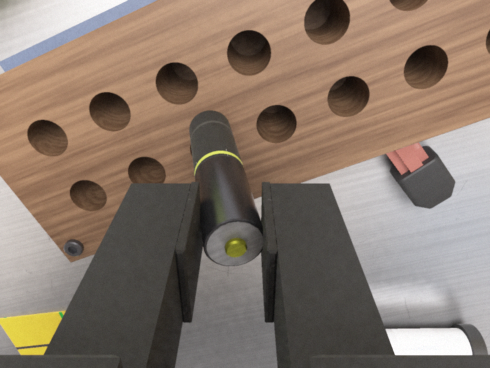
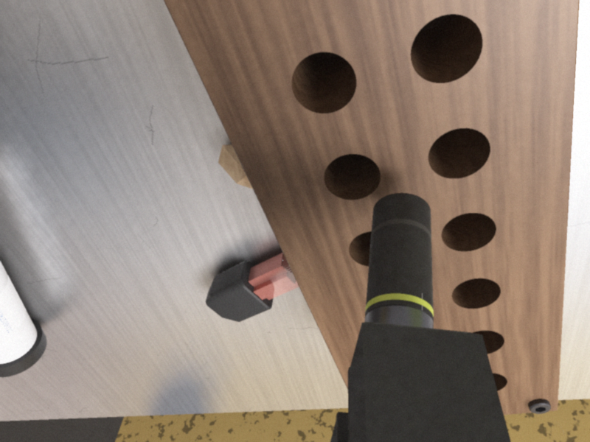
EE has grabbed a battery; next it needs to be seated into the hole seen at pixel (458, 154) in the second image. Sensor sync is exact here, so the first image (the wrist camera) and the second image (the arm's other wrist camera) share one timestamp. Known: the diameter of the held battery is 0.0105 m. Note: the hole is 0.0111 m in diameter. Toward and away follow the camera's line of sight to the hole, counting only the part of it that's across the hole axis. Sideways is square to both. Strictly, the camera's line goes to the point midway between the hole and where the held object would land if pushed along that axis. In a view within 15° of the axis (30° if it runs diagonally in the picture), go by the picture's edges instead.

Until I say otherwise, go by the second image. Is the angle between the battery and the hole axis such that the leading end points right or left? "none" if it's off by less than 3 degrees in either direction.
right
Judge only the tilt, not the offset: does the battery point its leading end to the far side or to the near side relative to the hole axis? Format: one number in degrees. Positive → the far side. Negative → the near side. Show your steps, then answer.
If it were straight, the battery would be seen about 40° from end-on
It's seen about 48° from end-on
Its back end leans 48 - 40 = 8° to the far side, so its leading end points to the near side
Final answer: -8
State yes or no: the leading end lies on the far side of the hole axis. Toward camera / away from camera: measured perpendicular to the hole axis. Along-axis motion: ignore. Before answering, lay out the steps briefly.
The second image: leading end at (401, 210), hole at (458, 154)
The first image: leading end at (209, 128), hole at (176, 84)
Let g be the gap along the axis, d the offset away from the second image's camera, and s the offset to the right in the second image
s ≈ -12.3 mm
In the second image it looks 6.4 mm out along the axis: 0.58 g + 0.81 d + 0.09 s = 6.4
In the first image it looks 5.4 mm out along the axis: 0.31 g - 0.8 d - 0.51 s = 5.4
Solving: g = 7.4 mm, d = 4.0 mm
Final answer: yes
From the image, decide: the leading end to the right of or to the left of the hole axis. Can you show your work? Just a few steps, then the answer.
Leading end at (401, 210), hole at (458, 154)
Gap along the axis ≈ 7.5 mm
Pushed straight in, it lands at (397, 186)
Its miss has a component of 66.7 px left
Scale that way ≈ 5.44 px/mm
Offset = 66.7 / 5.44 = 12.3 mm
Final answer: left
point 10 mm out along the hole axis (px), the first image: (170, 95)
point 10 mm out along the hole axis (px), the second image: (469, 186)
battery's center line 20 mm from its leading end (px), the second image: (399, 303)
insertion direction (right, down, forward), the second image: [0.07, -0.66, 0.75]
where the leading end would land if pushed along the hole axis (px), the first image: (211, 118)
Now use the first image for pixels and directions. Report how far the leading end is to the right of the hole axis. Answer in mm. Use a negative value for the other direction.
11.7
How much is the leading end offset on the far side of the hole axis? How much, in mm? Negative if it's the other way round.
5.5
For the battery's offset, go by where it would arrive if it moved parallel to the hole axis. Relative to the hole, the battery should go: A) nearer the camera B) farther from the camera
A
